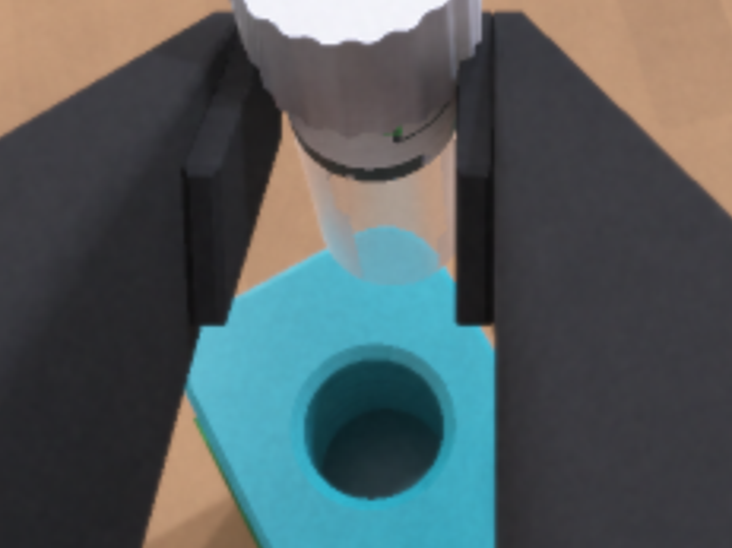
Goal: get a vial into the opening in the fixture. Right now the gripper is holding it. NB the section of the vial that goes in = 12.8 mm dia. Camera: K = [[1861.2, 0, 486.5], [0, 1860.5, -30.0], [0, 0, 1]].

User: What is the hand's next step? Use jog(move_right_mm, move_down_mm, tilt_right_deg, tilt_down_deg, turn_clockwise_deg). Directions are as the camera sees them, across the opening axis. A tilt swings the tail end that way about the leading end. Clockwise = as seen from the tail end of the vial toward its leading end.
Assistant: jog(-4.1, 8.2, 0, 0, 0)
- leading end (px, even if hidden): x=394, y=217
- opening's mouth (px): x=373, y=425
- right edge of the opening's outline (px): x=443, y=425
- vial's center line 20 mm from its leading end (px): x=380, y=131
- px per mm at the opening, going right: 9.6
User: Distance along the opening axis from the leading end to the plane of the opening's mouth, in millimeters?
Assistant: Unclear from nearly end-on: about 40 to 61 mm. A look from the side would settle it.
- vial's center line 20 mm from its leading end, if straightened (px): x=381, y=130
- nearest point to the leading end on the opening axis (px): x=343, y=309
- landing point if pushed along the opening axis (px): x=414, y=348
